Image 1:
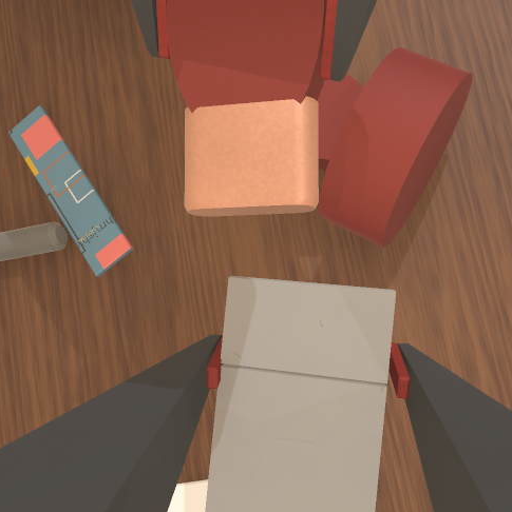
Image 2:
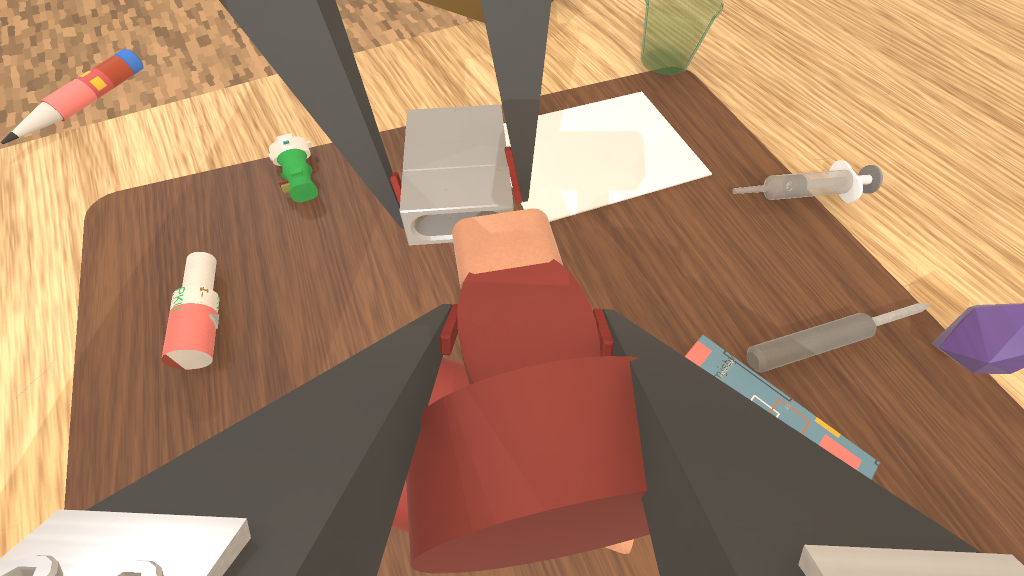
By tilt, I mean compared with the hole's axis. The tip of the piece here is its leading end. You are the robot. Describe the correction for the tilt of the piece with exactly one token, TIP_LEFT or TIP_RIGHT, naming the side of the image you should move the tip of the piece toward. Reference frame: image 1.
TIP_LEFT
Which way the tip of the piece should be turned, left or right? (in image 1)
It should be turned to the left.
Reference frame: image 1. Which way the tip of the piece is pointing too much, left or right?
It points too much to the right.
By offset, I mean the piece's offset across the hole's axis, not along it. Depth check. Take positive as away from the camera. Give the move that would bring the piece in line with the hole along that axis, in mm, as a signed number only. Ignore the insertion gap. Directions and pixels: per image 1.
+10.1
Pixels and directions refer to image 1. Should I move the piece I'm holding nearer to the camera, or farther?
I should move it farther.
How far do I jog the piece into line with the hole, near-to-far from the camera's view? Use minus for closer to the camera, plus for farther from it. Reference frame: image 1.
+10.1 mm
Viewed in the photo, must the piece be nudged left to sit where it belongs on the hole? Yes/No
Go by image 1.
No
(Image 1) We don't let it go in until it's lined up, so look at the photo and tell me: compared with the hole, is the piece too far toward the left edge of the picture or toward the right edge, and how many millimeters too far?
Toward the left edge, 14.7 mm
